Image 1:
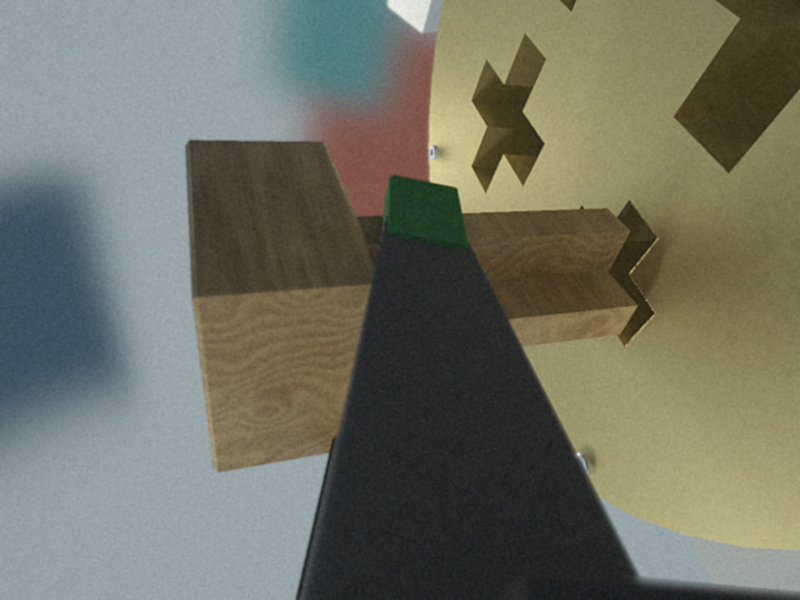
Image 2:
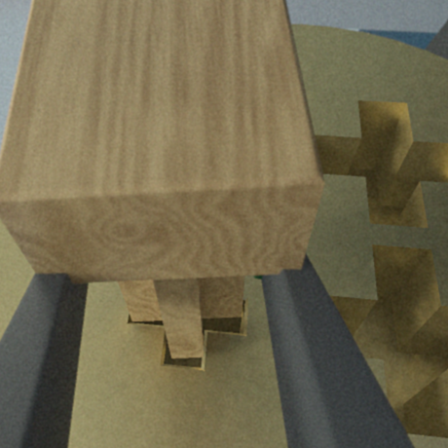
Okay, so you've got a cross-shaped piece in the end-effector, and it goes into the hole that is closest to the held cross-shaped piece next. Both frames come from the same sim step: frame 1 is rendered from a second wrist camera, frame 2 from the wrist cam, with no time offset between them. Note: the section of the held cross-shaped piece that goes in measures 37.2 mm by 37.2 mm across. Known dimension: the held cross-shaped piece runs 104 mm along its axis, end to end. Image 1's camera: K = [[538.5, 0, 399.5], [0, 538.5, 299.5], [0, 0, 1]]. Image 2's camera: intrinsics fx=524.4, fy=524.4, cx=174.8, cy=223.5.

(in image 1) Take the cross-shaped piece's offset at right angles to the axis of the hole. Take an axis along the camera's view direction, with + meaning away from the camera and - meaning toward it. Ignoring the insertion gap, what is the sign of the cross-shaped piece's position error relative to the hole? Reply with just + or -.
+
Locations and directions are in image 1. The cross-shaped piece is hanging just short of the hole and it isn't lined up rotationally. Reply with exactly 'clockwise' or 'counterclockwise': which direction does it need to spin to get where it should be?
clockwise
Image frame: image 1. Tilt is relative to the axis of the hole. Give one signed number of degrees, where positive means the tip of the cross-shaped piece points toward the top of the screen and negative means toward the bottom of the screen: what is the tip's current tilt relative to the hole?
2
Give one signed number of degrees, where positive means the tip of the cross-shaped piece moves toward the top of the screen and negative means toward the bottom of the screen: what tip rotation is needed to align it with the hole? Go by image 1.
-2
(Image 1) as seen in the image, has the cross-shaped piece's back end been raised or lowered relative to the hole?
it's been lowered.
